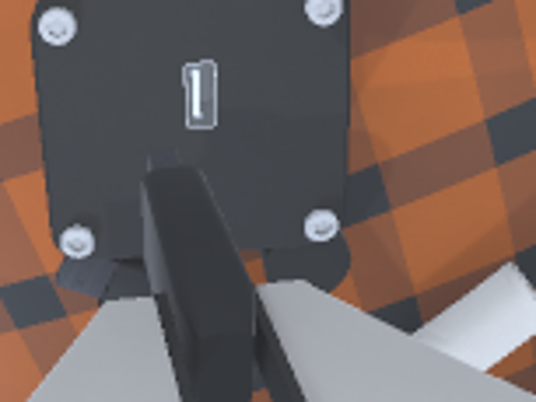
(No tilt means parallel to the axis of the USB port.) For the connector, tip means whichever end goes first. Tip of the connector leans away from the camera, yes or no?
Yes

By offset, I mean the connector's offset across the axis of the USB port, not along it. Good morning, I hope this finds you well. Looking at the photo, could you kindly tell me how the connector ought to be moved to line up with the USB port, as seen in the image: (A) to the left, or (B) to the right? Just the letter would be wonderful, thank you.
B

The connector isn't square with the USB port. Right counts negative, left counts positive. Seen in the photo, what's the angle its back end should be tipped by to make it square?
7°
